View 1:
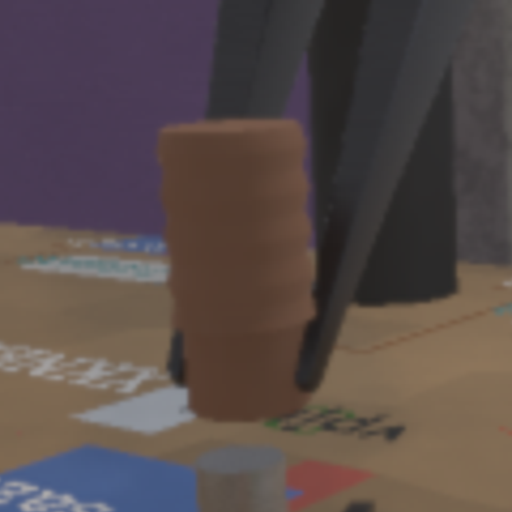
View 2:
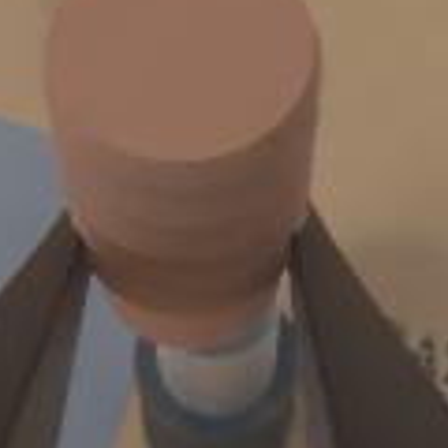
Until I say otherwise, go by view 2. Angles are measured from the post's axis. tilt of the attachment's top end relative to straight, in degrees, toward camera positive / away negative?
-2°
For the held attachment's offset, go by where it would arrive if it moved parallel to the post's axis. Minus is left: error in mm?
-3 mm
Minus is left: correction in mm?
3 mm
